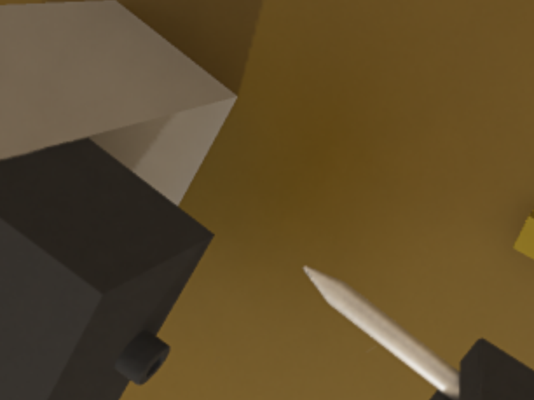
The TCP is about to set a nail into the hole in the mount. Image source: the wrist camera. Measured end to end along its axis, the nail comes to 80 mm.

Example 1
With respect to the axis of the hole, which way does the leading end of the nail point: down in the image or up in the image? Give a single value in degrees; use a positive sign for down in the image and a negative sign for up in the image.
-0.4

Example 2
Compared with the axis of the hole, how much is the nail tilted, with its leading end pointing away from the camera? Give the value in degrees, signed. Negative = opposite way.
0.7

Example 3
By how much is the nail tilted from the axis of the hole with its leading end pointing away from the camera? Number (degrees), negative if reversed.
0.7

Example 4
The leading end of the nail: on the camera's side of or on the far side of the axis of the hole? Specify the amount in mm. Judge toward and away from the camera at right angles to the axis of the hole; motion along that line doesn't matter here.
22.9 mm to the camera's side

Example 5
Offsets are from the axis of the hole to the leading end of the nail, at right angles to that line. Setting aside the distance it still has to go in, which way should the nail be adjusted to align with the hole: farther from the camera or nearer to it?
Farther

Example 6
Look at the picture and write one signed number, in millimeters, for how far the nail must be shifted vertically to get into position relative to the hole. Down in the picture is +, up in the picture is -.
+37.5 mm

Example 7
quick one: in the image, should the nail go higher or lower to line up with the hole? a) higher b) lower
b

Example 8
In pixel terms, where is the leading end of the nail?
(304,267)

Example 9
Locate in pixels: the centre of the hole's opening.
(155,366)

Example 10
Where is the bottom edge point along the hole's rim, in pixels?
(146,376)

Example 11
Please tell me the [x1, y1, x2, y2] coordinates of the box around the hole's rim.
[146, 356, 163, 376]

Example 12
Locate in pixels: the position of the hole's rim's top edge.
(163,356)

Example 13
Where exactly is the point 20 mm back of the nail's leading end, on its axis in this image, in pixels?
(379,325)

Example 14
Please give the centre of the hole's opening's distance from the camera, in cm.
23.2 cm

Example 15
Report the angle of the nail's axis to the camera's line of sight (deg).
81.2

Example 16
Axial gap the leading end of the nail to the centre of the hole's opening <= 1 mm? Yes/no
No

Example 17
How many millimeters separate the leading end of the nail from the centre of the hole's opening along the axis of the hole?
16.2 mm

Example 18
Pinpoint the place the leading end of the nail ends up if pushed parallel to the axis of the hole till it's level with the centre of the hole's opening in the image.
(242,219)

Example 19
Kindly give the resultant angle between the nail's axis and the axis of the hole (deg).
0.8
